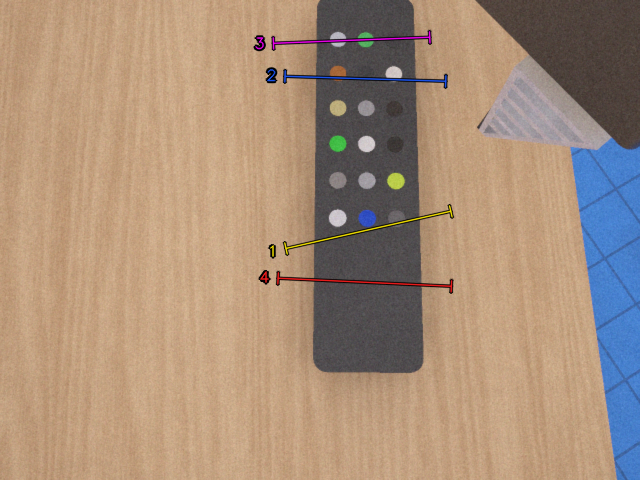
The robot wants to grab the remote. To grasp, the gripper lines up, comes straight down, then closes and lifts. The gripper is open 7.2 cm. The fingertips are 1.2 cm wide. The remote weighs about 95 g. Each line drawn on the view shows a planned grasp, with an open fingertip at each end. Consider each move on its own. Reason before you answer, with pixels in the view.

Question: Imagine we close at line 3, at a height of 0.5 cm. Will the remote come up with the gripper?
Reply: Open fingertips: [273, 43] and [429, 37]
Way in: clear.
The fingers overlap it by 1.2 cm from their tips.
Width at the pads: 4.2 cm
Once gripped, the pads press on it head-on.
Weight: about 95 g
Center of mass: [364, 178], 6.7 cm horizontally from the middle of where it's gripped
The pads can hold that.
Answer: Yes.

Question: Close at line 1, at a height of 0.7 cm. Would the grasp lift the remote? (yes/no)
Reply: Open fingertips: [285, 248] and [450, 211]
Way in: clear.
The fingers overlap it by 1.0 cm from their tips.
Width at the pads: 4.6 cm
Once gripped, the pads press on it about 10° from head-on.
Weight: about 95 g
Center of mass: [364, 178], 2.2 cm horizontally from the middle of where it's gripped
The pads can hold that.
Answer: yes
